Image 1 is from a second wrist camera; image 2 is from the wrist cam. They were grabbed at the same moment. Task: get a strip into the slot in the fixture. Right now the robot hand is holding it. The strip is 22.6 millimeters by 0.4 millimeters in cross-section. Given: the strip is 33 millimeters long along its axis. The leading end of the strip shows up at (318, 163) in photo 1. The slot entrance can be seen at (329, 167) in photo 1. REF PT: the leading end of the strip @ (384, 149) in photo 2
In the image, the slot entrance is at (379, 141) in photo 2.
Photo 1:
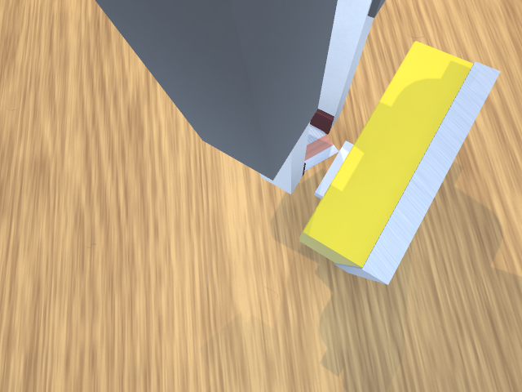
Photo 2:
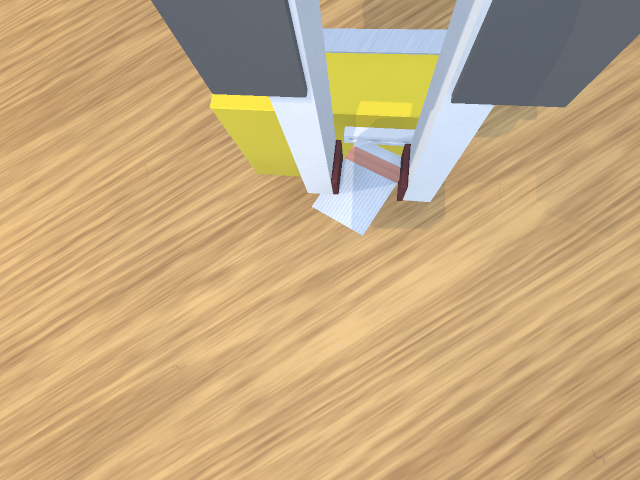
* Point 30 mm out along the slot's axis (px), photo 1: (273, 138)
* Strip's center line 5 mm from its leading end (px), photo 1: (311, 154)
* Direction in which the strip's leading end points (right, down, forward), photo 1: [0.51, 0.82, -0.24]
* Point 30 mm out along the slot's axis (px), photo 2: (372, 214)
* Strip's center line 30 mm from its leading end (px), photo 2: (340, 214)
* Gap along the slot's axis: 5.2 mm
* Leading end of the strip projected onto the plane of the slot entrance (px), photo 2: (385, 136)
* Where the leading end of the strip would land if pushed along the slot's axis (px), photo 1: (328, 169)
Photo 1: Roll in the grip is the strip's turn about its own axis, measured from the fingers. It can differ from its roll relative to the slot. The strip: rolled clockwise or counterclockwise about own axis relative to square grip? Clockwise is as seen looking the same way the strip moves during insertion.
Counterclockwise
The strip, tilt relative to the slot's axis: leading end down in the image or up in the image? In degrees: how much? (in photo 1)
Down, 25.2 deg
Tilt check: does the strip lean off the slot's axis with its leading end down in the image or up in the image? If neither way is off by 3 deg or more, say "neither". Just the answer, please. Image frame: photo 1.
Down
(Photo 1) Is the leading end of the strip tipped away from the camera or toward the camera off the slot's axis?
Toward
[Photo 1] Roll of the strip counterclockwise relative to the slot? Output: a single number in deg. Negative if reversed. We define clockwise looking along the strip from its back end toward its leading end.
8.5
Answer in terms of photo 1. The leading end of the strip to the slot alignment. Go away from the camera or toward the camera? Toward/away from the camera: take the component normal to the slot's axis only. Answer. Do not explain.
Away
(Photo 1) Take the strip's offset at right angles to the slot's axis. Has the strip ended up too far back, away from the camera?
No
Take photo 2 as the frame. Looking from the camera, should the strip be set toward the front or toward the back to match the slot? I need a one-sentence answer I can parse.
It should be set toward the back.
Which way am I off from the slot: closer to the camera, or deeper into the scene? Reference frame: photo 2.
Closer to the camera.
